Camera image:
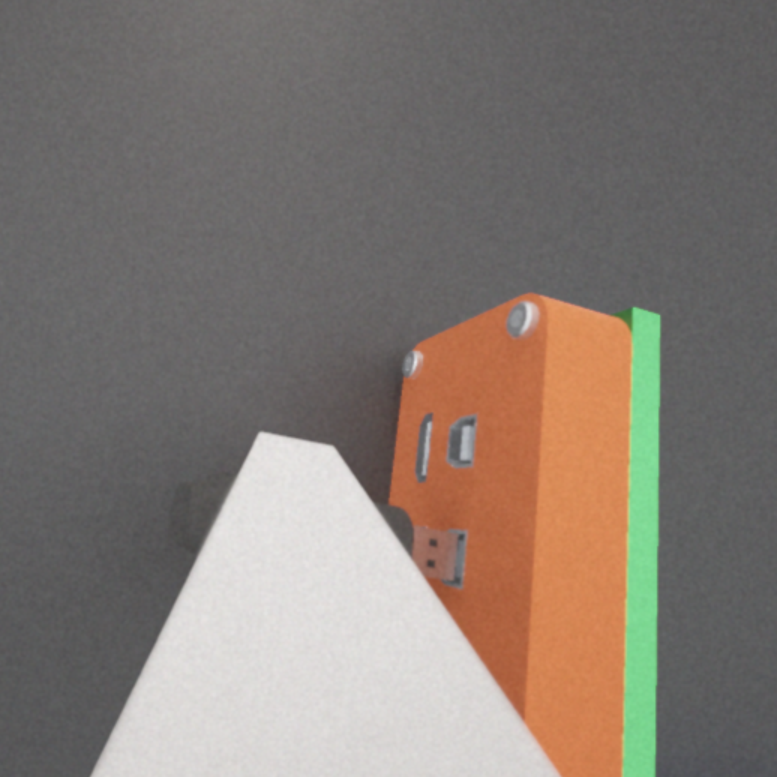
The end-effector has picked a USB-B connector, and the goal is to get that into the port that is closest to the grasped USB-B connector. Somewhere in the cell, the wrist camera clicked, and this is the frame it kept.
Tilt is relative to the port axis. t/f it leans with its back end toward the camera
true

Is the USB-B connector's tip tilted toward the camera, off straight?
No.
